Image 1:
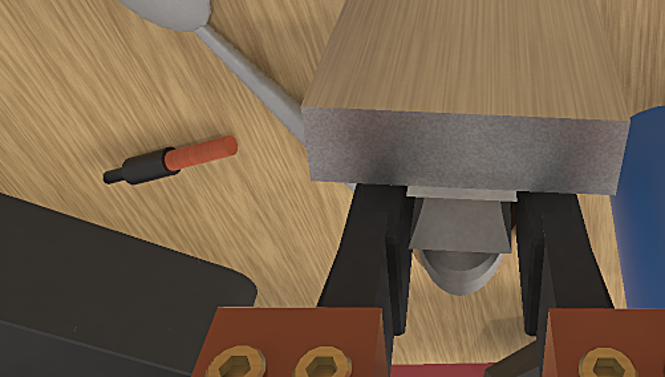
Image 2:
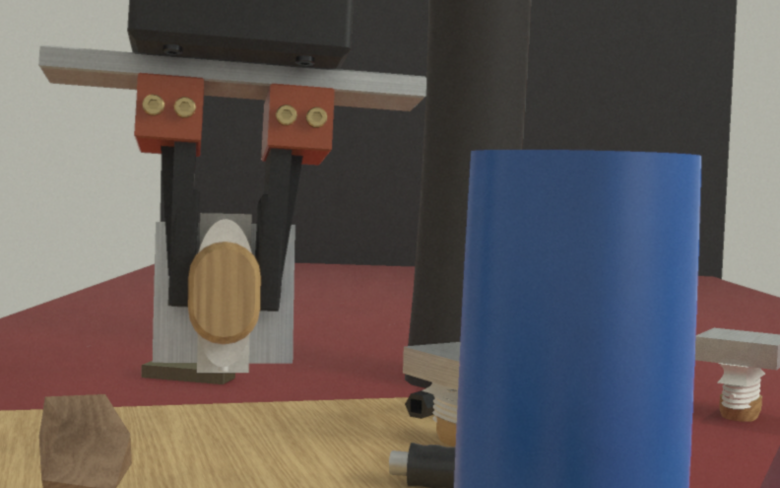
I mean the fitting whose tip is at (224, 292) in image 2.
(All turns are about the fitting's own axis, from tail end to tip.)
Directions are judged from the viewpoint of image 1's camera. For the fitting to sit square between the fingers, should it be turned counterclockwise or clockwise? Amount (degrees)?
Counterclockwise, 2°
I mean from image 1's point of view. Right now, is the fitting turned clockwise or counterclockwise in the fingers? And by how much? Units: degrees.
Clockwise, 2°
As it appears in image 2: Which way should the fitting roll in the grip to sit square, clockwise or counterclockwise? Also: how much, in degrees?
Clockwise, 2°
